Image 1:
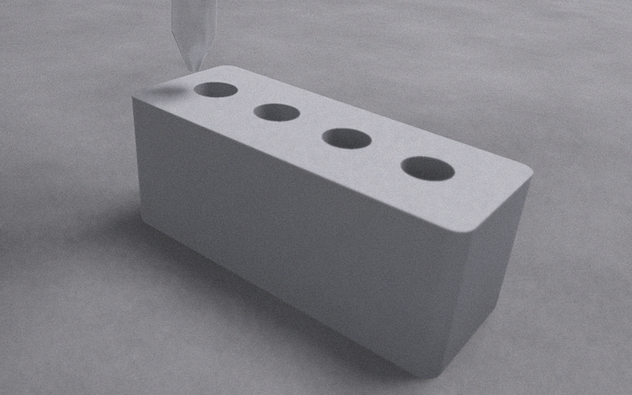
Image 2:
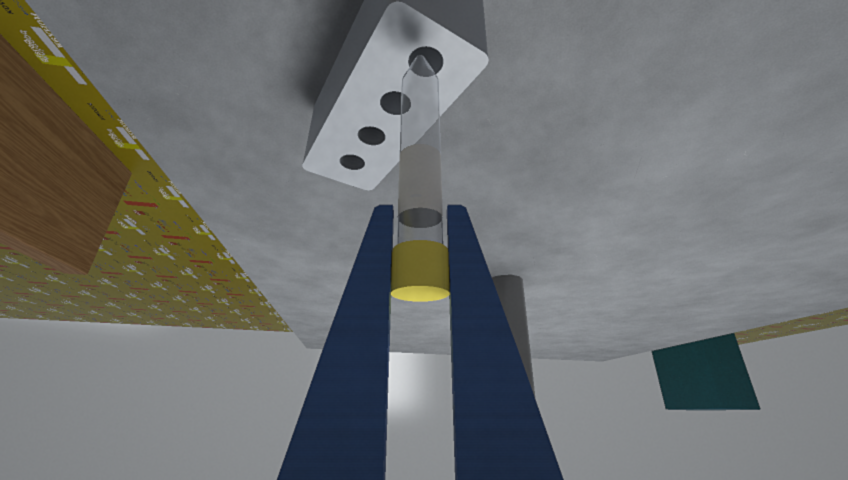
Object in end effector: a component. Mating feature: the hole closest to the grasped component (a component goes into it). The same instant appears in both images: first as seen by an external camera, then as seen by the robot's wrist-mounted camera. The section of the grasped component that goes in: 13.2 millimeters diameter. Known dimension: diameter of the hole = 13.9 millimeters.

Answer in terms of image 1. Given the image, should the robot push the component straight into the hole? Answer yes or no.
No. Swing the component's back end 2° to the left, pivoting on its tip. Move the component 7 mm to the right. Then slide it straight in.
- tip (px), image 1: (193, 70)
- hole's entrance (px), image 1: (215, 89)
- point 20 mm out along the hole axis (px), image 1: (215, 25)
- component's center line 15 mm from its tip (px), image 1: (193, 20)
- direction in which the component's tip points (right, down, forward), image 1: [-0.11, 0.87, 0.48]
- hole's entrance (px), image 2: (425, 62)
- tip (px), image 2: (420, 58)
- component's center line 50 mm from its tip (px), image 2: (420, 173)
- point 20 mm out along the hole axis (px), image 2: (425, 99)
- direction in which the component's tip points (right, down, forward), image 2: [0.00, -0.91, 0.41]
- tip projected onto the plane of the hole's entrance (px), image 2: (420, 47)
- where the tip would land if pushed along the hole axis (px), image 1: (193, 89)
